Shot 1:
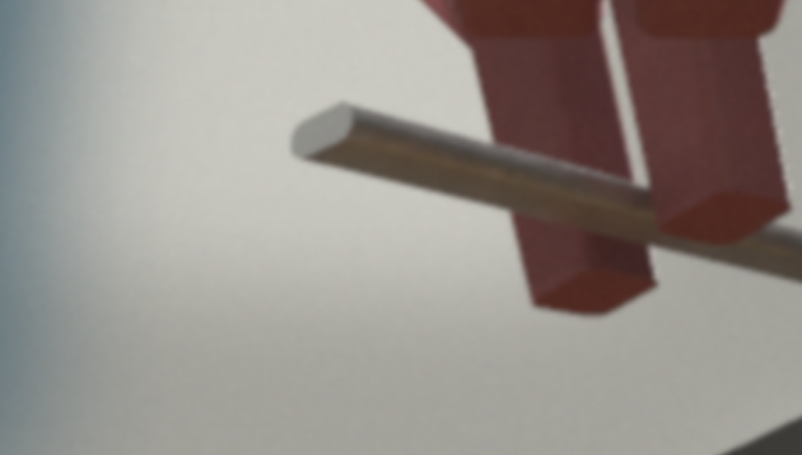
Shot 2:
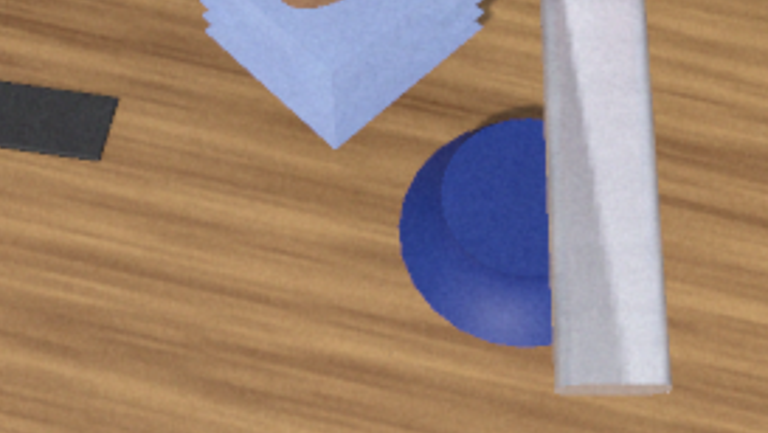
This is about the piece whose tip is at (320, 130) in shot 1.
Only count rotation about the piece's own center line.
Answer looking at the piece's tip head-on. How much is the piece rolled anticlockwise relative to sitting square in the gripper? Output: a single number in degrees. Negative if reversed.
-7.0
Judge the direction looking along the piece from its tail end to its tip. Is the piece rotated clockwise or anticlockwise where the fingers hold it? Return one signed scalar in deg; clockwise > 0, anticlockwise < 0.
-7.0
